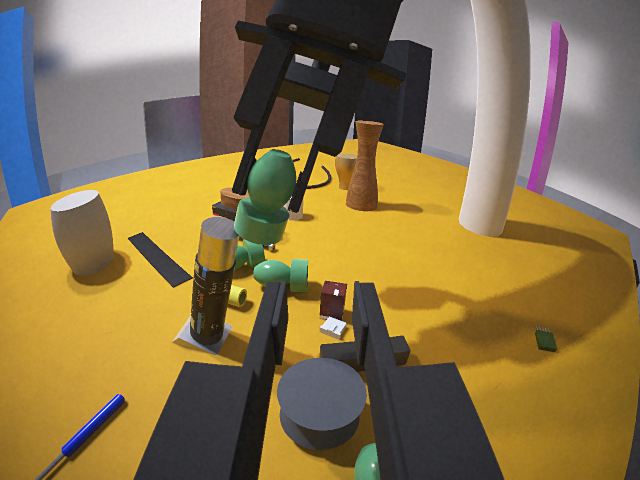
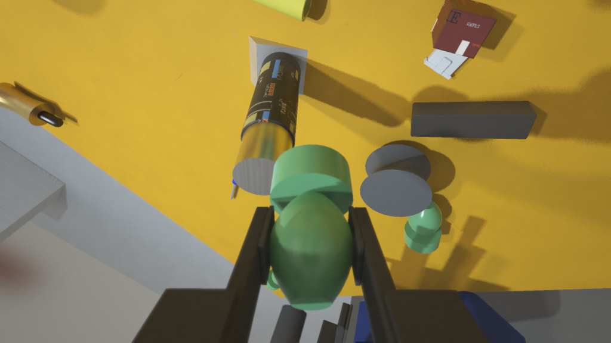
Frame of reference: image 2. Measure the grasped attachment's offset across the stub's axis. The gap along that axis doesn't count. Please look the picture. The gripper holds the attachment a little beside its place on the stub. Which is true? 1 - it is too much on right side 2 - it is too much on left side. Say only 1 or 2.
1
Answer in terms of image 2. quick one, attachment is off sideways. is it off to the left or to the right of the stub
to the right
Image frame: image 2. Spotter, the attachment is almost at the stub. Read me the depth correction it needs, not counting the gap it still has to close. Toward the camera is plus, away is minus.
-9 mm
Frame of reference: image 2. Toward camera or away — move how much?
9 mm away from the camera.
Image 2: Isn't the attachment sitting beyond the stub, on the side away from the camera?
No
